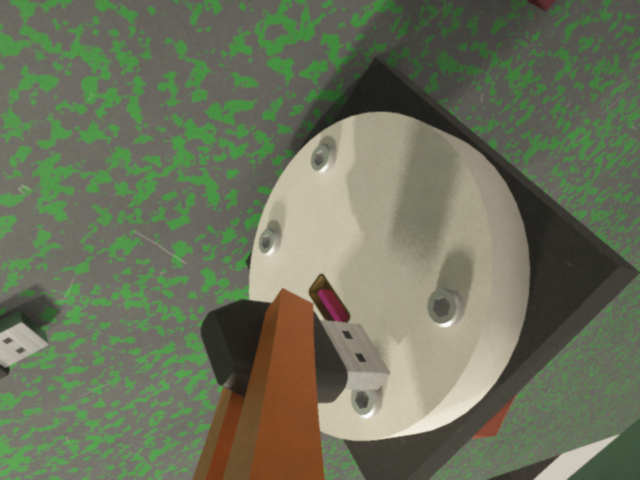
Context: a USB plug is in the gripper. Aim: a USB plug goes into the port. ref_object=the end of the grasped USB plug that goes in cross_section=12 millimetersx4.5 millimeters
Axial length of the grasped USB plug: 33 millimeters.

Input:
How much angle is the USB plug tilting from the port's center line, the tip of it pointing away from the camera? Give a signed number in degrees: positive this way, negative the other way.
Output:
-3.0

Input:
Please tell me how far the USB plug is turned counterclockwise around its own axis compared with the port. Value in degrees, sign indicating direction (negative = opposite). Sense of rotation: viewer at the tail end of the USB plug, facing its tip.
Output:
-0.2

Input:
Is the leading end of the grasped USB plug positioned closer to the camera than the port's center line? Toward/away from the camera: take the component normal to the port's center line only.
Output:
Yes

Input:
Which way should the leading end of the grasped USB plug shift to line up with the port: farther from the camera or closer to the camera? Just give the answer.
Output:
Farther

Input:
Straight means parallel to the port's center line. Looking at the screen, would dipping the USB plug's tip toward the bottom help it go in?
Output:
No

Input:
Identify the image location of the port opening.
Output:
(328, 303)

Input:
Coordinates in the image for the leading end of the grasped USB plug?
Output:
(369, 355)

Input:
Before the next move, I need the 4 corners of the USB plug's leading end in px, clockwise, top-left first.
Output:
(361, 323), (392, 373), (378, 390), (348, 339)

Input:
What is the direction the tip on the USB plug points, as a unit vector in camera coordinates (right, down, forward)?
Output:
[0.76, 0.18, 0.62]

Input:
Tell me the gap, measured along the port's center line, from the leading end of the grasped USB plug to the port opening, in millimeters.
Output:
5.6 mm
